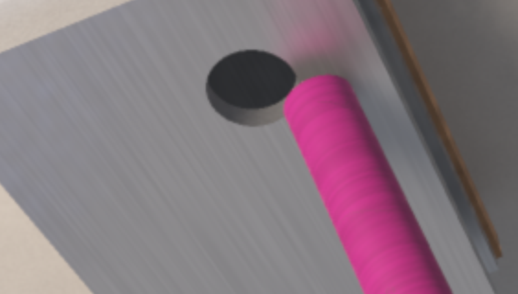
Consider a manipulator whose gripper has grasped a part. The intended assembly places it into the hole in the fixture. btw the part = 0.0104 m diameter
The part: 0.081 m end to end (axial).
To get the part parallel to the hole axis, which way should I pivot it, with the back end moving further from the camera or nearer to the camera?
Nearer
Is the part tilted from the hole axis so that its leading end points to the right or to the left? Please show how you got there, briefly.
Leading end at (316, 98)
30 mm back along its center line: (392, 260)
If it were straight, that would be at (332, 239)
The difference has a component of 60.4 px to the right
At about 7.84 px/mm, that's 60.4 / 7.84 = 7.7 mm
Its back end leans asin(7.7 / 30) = 15° that way, so its leading end points to the left
=> Left
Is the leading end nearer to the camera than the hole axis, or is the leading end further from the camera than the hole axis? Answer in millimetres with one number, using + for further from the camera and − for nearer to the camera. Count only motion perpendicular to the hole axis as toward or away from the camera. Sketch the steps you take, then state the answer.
Leading end at (316, 98), hole at (252, 89)
Gap along the axis ≈ 1.6 mm
Pushed straight in, it lands at (316, 91)
Its miss has a component of 6.3 px further from the camera
Scale that way ≈ 5.88 px/mm
Offset = 6.3 / 5.88 = 1.1 mm
=> 1.1
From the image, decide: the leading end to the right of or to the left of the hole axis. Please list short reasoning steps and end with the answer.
Leading end at (316, 98), hole at (252, 89)
Gap along the axis ≈ 1.6 mm
Pushed straight in, it lands at (316, 91)
Its miss has a component of 62.9 px to the right
Scale that way ≈ 7.12 px/mm
Offset = 62.9 / 7.12 = 8.8 mm
=> Right
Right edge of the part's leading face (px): (346, 90)
